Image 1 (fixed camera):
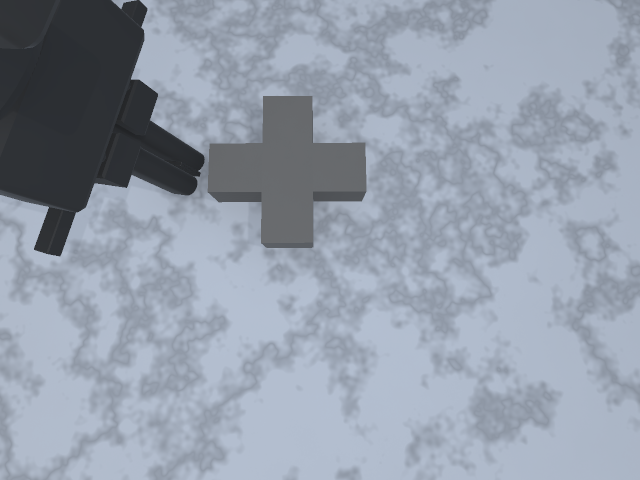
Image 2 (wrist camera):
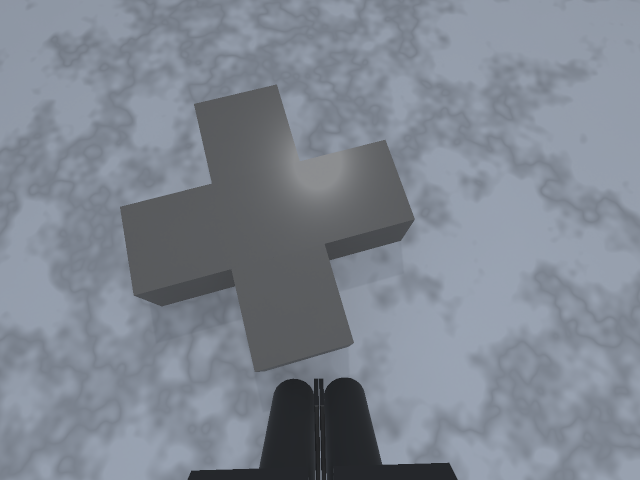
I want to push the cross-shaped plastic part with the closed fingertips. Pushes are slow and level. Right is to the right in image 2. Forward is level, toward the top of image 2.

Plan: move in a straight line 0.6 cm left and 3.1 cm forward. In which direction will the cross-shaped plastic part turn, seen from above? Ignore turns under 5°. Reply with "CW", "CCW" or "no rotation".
no rotation
